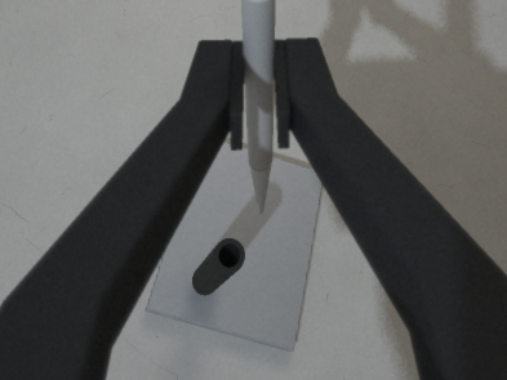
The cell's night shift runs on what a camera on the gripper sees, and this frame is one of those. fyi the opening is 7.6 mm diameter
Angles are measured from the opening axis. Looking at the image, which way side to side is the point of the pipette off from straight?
Right

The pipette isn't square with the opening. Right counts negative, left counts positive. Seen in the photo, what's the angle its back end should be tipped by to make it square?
-14°

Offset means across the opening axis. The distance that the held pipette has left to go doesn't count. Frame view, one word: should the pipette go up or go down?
down

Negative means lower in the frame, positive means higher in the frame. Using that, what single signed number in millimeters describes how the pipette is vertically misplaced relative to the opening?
+7.2 mm

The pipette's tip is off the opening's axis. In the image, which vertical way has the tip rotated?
Down

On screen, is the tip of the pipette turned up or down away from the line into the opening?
down

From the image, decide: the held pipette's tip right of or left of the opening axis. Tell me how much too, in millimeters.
3.8 mm right

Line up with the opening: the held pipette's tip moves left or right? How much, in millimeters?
3.8 mm left
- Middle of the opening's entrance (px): (229, 255)
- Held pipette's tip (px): (261, 212)
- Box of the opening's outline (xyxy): [218, 243, 239, 267]

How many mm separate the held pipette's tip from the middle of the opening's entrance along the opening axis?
Hard to tell from nearly end-on: about 20 to 45 mm. A side view would settle it.
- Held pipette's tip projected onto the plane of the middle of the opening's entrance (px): (241, 233)
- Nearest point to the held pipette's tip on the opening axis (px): (248, 236)
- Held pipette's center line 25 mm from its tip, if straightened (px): (281, 190)
